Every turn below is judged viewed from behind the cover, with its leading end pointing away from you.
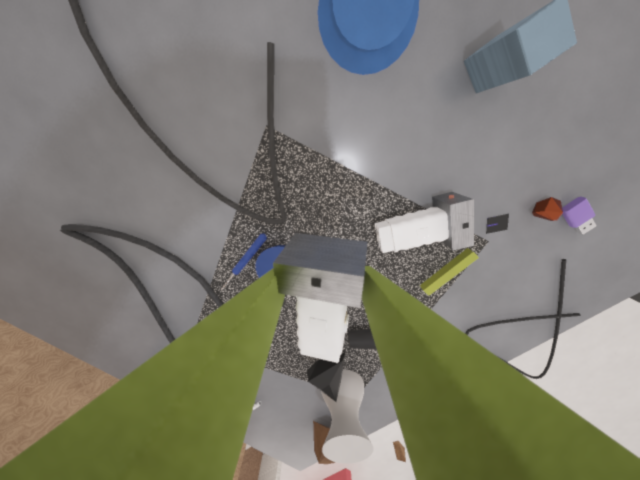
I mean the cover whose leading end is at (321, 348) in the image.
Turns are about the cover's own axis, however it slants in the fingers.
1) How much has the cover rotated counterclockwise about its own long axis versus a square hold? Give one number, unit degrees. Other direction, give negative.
-13

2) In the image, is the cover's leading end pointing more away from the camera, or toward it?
away
